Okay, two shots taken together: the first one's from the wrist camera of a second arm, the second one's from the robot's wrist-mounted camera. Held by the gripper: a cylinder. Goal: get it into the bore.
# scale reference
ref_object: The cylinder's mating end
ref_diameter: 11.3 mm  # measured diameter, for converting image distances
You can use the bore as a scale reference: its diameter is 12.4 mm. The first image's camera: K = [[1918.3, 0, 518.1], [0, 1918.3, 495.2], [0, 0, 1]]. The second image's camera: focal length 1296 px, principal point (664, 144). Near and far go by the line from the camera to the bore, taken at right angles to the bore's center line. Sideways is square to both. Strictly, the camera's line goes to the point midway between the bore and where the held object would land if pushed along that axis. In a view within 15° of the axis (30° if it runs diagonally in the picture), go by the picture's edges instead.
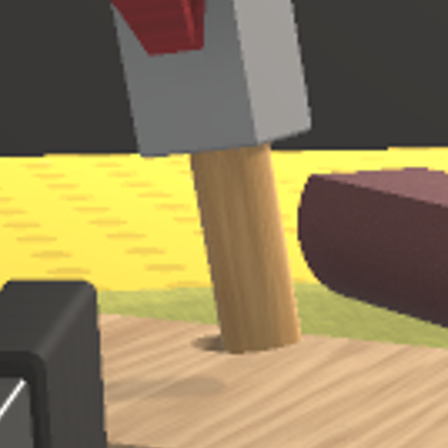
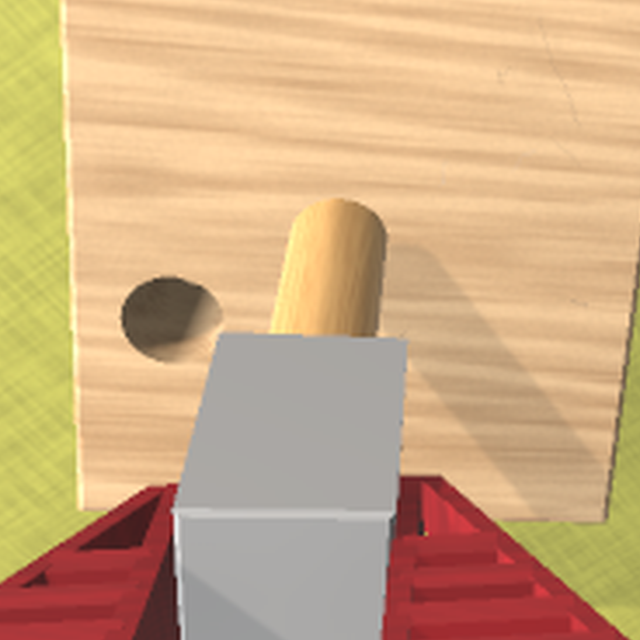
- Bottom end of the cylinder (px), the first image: (262, 344)
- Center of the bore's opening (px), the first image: (229, 343)
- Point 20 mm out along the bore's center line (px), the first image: (227, 216)
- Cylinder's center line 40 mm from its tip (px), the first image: (213, 62)
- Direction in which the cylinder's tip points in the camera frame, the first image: [0.14, 0.96, 0.26]
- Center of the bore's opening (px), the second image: (172, 320)
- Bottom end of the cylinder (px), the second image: (339, 237)
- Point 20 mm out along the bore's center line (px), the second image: (132, 408)
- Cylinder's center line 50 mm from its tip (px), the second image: (288, 568)
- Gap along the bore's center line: 5.5 mm
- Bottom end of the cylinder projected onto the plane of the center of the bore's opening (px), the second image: (343, 218)
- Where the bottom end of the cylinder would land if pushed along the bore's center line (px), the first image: (263, 381)
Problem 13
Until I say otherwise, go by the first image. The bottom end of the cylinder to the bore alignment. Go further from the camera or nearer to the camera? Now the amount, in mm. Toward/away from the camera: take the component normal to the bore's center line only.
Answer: Further, 25.1 mm
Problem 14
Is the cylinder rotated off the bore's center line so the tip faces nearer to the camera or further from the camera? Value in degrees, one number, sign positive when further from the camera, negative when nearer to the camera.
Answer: -3.3
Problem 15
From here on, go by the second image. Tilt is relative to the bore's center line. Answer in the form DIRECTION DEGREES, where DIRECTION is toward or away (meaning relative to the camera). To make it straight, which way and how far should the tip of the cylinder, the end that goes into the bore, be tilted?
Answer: away 9.0
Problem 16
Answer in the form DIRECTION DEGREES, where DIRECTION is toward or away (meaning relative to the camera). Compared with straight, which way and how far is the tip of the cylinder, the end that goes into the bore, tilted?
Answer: toward 9.0
